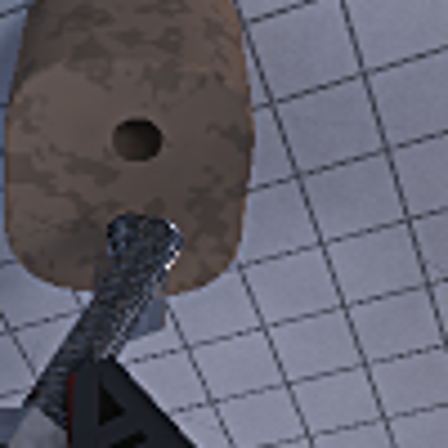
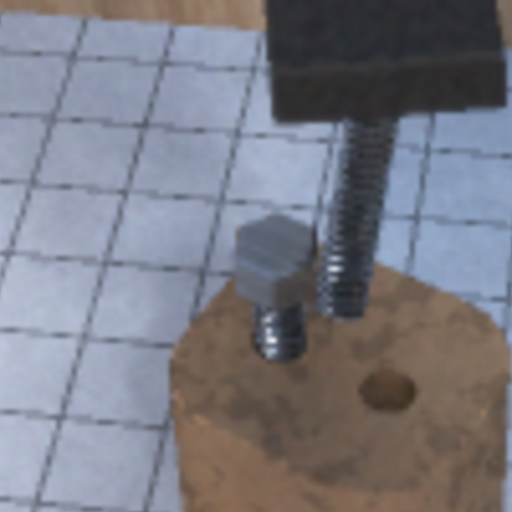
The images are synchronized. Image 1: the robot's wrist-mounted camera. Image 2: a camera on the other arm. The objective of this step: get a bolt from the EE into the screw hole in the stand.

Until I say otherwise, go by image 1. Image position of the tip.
(161, 236)
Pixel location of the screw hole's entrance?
(137, 140)
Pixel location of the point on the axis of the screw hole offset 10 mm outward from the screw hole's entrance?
(136, 183)
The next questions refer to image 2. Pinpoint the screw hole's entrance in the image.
(387, 390)
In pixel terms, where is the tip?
(339, 308)
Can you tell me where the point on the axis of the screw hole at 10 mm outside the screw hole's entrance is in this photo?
(387, 333)
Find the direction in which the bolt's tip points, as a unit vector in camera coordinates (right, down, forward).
[-0.12, 0.90, 0.42]
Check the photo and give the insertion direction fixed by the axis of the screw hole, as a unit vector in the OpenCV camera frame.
[0.06, 0.73, 0.68]
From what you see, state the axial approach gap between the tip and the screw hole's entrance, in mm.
15
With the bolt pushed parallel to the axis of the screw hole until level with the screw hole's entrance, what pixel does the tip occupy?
(341, 395)
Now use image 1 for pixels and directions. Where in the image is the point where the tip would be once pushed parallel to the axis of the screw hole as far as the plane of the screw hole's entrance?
(160, 169)
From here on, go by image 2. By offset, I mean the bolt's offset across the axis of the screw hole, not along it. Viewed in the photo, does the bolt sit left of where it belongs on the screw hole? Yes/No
Yes
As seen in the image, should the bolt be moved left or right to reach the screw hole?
Right
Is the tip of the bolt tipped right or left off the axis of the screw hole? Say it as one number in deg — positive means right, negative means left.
-9
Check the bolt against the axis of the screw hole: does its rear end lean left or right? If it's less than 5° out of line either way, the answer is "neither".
Right
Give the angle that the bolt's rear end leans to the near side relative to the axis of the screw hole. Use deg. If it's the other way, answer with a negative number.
-18
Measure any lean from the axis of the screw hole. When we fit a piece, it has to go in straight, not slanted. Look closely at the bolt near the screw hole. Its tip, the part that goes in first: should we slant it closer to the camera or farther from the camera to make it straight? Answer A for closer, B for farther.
B
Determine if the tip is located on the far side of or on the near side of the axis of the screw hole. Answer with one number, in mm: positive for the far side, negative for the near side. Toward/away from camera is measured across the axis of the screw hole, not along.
-1
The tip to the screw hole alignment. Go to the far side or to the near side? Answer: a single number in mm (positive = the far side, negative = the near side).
1
